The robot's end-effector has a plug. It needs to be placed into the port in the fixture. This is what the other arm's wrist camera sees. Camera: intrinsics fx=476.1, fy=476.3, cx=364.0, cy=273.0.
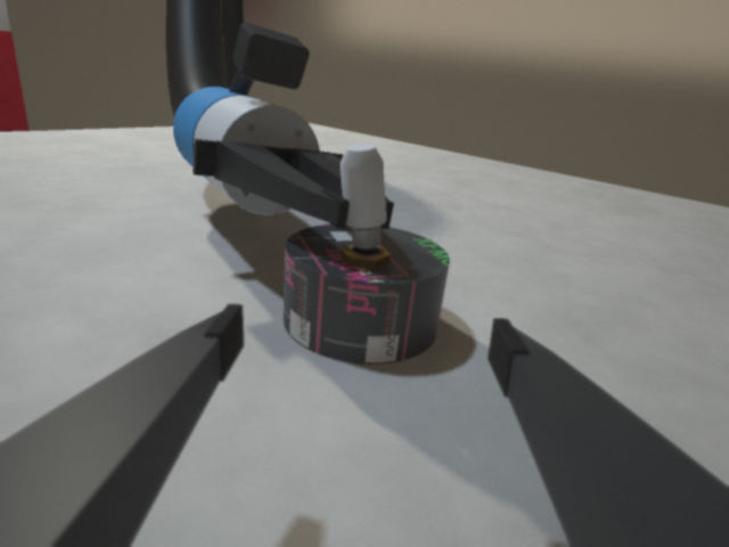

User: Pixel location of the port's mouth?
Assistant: (366, 250)

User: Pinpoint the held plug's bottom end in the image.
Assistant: (367, 246)

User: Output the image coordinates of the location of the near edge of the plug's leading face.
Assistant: (367, 250)

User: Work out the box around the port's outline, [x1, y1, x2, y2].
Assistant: [351, 245, 380, 255]

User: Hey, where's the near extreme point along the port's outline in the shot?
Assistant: (365, 255)

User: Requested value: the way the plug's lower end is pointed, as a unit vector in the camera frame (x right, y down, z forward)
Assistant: [0.06, 0.88, 0.48]

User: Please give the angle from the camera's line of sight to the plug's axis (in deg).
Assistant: 65

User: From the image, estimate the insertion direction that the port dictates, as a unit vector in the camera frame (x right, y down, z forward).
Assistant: [-0.09, 0.91, 0.40]

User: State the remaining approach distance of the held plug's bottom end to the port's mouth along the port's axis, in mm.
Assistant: 2.6 mm

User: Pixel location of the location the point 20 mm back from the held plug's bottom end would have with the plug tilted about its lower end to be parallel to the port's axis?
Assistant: (371, 207)

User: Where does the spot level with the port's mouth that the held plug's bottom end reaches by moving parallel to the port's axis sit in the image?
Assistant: (367, 250)

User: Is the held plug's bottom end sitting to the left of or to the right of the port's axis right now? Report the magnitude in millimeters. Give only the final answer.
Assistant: 0.5 mm right

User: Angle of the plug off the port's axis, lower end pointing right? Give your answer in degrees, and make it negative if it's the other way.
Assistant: 9

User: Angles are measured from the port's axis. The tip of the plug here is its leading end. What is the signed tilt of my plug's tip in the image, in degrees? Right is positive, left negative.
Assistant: 9°

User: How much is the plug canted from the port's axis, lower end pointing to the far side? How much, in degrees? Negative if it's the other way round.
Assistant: 6

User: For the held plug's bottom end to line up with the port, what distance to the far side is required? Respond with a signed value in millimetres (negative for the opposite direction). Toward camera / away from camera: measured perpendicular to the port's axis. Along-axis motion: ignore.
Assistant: 0.9
